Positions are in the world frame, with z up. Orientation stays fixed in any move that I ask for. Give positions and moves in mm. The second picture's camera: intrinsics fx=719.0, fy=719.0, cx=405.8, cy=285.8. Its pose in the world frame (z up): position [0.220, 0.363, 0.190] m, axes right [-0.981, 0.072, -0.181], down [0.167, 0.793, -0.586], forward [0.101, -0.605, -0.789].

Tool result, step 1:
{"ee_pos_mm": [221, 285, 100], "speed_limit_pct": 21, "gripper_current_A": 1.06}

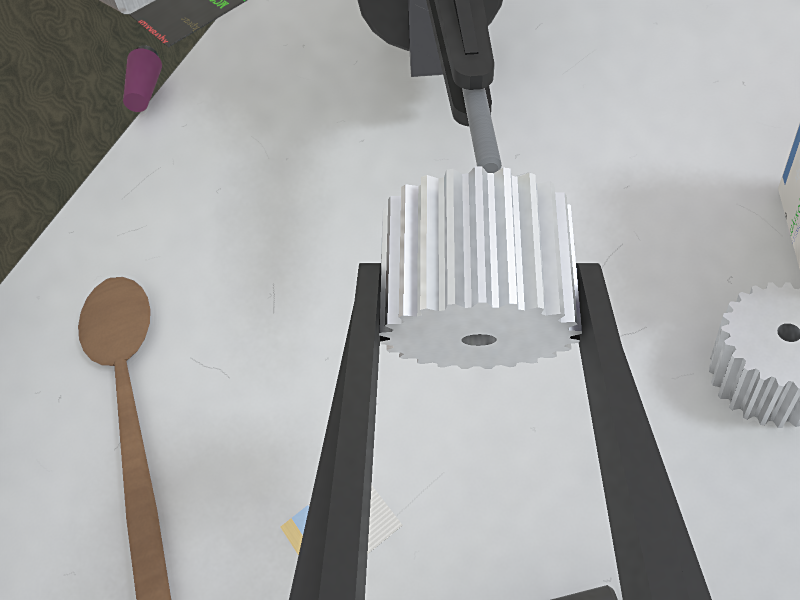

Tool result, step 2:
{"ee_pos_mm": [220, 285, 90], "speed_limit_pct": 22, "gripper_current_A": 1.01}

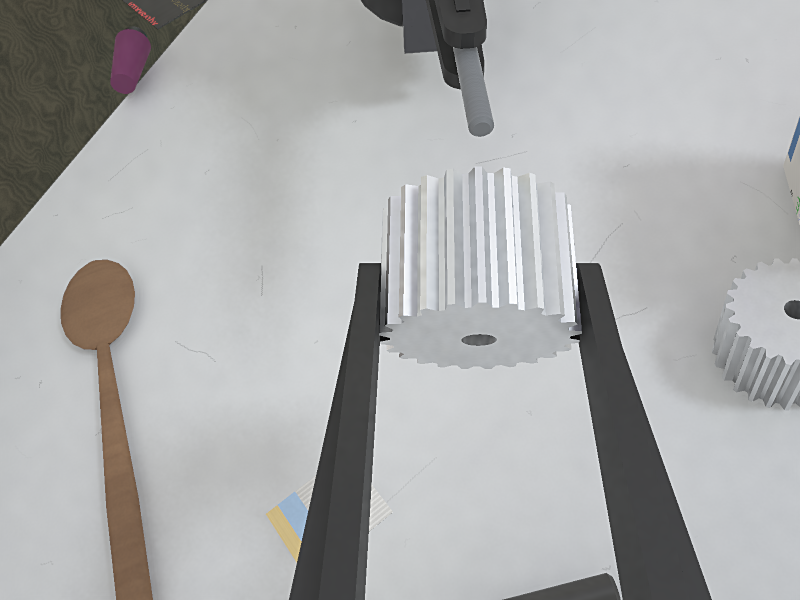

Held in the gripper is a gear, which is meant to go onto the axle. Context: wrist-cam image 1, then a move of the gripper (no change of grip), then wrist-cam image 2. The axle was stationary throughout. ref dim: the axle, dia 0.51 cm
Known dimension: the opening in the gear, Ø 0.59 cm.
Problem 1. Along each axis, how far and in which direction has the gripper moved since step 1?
[-1, 0, -10]

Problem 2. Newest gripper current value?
1.01 A

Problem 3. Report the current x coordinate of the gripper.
220

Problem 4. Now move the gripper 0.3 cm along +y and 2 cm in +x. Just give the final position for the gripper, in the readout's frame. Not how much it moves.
[240, 288, 90]
